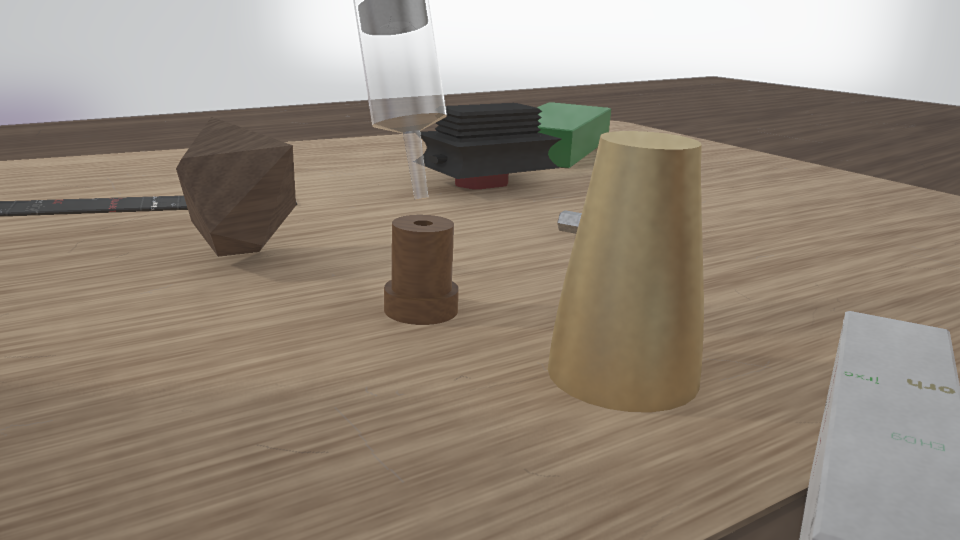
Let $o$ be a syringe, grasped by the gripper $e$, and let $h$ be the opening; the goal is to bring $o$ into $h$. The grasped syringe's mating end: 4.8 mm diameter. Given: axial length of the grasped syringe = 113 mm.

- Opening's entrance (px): (423, 223)
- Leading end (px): (421, 198)
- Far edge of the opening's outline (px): (423, 220)
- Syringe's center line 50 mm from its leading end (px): (393, 13)
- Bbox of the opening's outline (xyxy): [413, 220, 432, 225]
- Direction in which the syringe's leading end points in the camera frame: [0.15, 0.99, 0.05]
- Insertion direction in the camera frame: [-0.05, 0.94, 0.33]
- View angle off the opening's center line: 74°
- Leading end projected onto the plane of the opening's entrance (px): (420, 226)
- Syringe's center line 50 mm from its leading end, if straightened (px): (426, 4)
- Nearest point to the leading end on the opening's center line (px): (423, 195)
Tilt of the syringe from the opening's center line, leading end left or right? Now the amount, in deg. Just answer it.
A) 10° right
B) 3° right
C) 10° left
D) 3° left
A
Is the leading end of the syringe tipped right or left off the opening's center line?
Right
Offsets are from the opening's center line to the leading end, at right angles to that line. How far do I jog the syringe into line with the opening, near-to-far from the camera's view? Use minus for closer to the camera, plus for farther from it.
+3.2 mm
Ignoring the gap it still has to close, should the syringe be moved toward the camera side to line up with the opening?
No
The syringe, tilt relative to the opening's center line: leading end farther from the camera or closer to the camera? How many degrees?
Closer, 17°
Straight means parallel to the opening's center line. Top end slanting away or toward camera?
away
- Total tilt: 20°
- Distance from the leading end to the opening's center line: 3.2 mm
